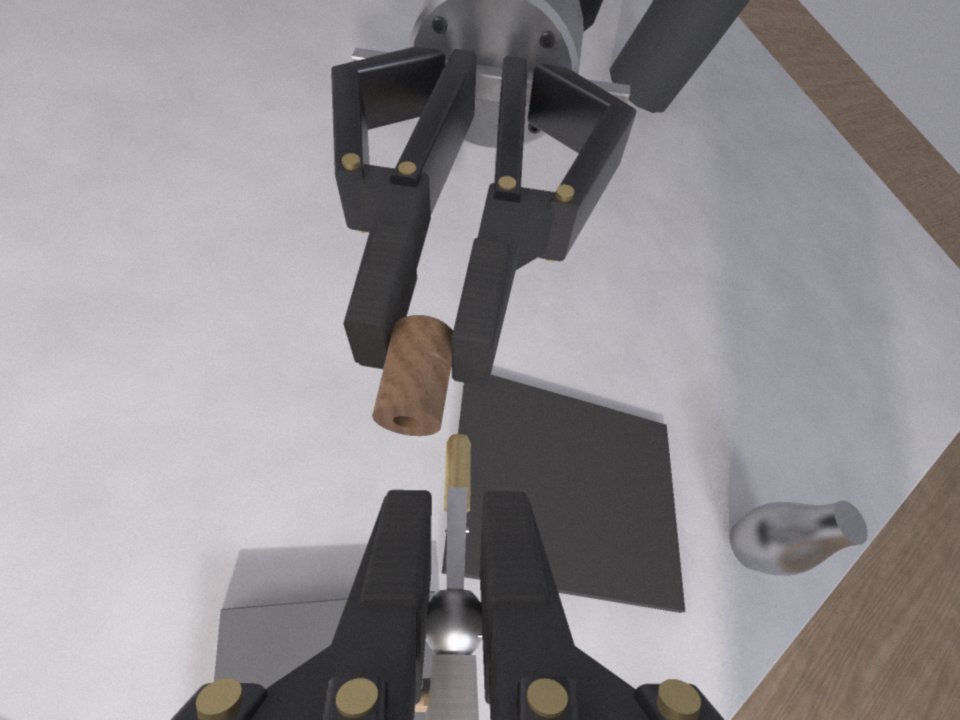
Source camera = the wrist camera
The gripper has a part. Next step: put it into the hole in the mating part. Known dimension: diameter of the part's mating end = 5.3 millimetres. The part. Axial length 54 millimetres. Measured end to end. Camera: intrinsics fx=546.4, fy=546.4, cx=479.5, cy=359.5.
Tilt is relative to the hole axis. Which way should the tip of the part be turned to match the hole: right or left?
Right
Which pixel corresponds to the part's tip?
[458, 437]
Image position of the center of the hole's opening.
[406, 422]
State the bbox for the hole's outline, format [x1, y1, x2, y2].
[392, 416, 420, 427]
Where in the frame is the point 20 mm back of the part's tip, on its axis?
[456, 531]
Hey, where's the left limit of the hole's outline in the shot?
[392, 419]
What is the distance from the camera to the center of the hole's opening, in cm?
12.1 cm
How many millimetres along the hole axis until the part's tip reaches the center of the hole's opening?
1.8 mm
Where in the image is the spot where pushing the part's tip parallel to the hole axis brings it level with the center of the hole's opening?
[459, 429]
